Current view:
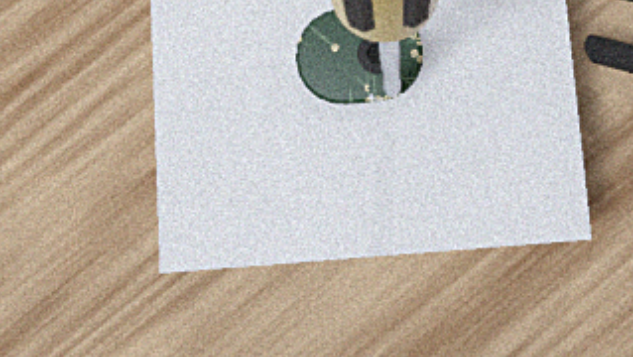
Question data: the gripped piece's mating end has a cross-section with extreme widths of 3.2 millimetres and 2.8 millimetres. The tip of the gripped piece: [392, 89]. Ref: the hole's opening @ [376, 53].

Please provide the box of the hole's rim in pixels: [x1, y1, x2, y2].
[366, 43, 386, 63]
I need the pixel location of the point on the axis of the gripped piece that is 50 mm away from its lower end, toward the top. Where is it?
[387, 27]
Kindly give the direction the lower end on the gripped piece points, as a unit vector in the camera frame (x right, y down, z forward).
[0.00, 0.32, 0.95]
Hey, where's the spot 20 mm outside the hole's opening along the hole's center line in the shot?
[368, 44]
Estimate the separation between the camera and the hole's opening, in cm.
20.9 cm
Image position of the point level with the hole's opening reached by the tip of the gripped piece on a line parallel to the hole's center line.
[392, 89]
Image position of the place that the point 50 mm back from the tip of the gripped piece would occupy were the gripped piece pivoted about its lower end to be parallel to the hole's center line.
[374, 74]
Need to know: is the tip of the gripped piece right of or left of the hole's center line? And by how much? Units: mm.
Right, 3.1 mm
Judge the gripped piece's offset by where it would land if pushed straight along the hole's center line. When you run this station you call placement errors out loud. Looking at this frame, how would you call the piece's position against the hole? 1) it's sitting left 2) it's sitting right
2
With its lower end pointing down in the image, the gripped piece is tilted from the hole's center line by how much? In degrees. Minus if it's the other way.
8
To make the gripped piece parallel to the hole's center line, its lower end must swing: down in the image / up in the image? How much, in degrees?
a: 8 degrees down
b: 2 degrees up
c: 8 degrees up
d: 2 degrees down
c
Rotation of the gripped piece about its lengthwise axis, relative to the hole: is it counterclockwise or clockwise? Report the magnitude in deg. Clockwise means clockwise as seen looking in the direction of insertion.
Can't tell exactly from this view: probably between 19 degrees clockwise and 10 degrees counterclockwise. I'd look again from closer, or from another side.
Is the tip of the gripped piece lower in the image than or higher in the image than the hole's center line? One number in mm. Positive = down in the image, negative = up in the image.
6.8
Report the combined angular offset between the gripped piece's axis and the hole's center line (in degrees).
8 degrees
